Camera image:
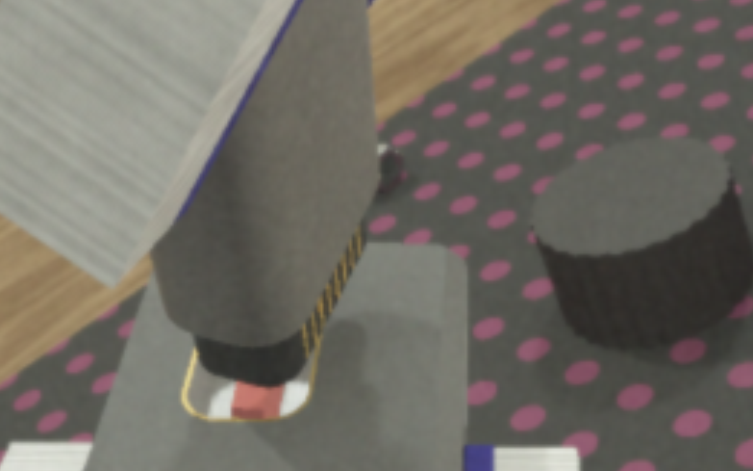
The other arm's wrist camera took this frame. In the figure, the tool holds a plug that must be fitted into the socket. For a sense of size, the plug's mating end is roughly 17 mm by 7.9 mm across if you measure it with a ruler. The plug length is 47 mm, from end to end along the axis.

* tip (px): (285, 296)
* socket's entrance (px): (258, 341)
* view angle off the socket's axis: 52.5°
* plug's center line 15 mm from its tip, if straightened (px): (268, 119)
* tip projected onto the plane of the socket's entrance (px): (288, 335)
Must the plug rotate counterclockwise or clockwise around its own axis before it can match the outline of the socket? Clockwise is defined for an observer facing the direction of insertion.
counterclockwise
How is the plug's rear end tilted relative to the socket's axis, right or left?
left
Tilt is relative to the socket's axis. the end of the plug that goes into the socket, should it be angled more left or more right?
left
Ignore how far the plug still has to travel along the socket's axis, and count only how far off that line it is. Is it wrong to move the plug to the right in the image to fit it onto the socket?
Yes
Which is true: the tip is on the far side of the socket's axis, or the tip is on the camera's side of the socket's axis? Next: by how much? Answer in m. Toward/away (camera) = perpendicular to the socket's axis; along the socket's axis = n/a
far side, 0.0003 m
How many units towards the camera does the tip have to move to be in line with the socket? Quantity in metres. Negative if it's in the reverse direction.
+0.0003
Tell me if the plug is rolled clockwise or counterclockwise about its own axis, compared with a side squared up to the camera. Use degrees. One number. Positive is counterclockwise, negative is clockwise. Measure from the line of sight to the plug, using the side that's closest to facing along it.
-29.9
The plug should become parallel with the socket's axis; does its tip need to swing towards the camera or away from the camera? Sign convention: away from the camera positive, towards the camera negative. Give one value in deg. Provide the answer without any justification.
-13.1
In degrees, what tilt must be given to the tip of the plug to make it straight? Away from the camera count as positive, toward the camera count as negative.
-13.1°
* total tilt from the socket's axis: 13.3°
